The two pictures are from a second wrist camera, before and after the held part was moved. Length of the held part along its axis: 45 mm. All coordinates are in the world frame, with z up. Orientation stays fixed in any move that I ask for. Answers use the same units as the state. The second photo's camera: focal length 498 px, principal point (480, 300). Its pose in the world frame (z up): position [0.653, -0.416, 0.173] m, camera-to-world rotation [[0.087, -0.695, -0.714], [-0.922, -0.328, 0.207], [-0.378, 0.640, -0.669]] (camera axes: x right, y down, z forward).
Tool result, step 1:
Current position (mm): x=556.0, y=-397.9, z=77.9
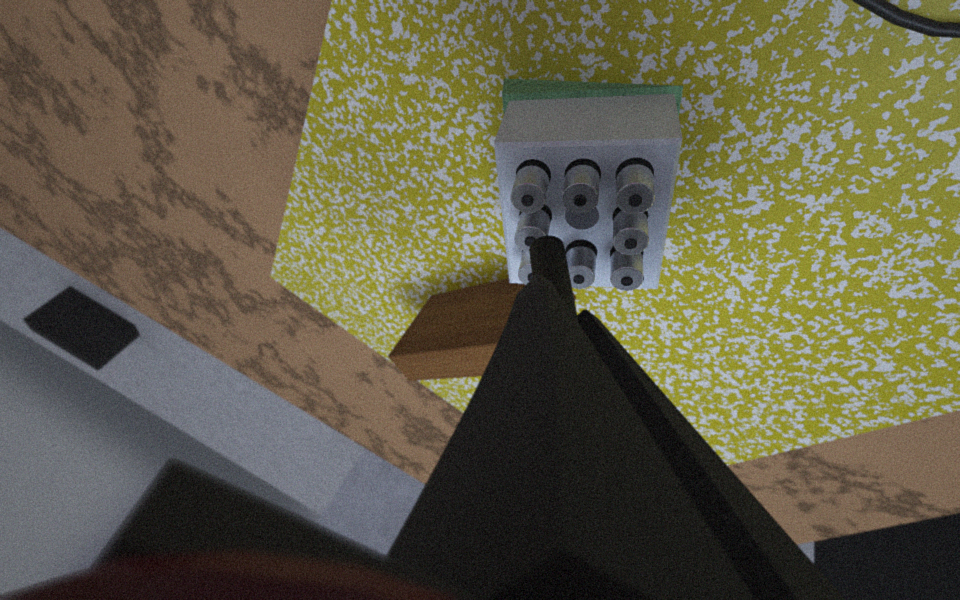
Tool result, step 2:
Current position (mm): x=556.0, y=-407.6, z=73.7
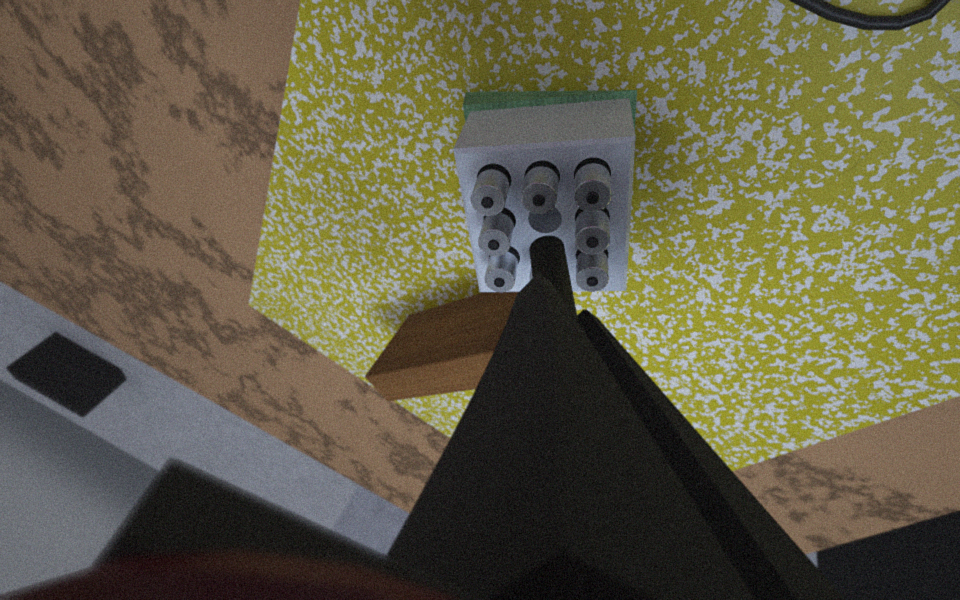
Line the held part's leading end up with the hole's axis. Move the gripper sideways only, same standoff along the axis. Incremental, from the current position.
x=-2.0, y=1.3, z=0.4
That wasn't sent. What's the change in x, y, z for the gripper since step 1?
x=0.0, y=-9.7, z=-4.2
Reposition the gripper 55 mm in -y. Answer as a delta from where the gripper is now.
x=0.0, y=-55.0, z=0.0
